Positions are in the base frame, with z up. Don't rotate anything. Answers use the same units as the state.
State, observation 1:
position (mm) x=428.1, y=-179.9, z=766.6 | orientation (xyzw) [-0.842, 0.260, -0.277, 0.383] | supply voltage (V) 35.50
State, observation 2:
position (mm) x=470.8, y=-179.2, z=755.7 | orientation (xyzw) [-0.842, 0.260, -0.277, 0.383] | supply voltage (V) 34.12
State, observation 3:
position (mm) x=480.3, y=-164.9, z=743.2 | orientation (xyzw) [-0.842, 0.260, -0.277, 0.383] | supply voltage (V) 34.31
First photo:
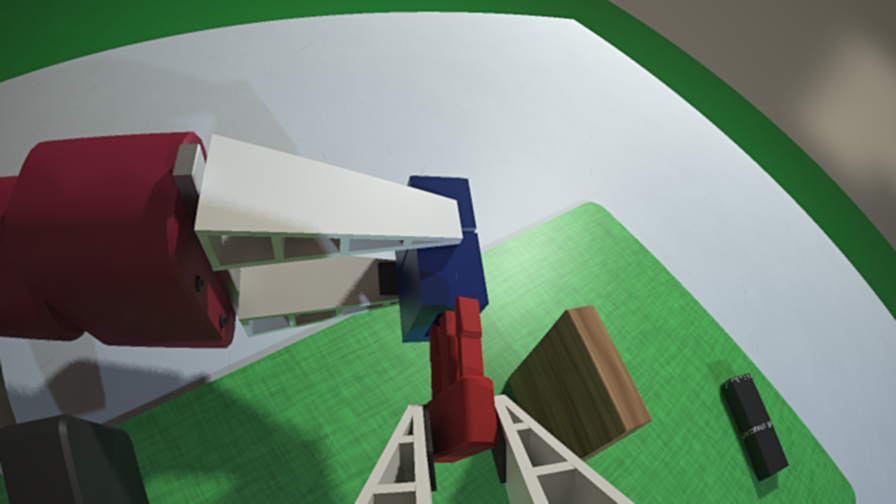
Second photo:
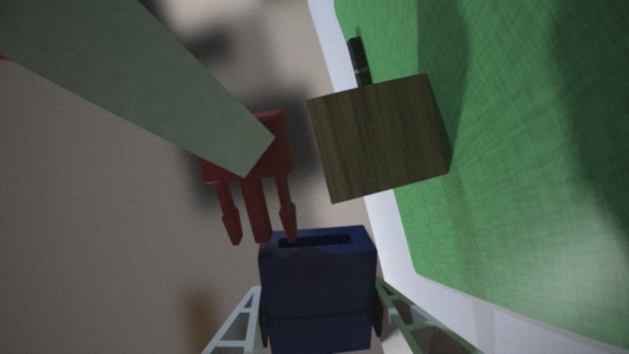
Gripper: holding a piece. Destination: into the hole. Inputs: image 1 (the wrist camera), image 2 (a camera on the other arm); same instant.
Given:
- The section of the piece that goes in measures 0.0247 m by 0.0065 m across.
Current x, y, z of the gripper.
x=480.3, y=-164.9, z=743.2
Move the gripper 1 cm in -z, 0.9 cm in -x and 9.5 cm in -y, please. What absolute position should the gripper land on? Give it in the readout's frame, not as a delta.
x=471.3, y=-259.9, z=733.2
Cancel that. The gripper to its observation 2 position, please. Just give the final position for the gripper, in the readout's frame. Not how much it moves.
x=470.8, y=-179.2, z=755.7
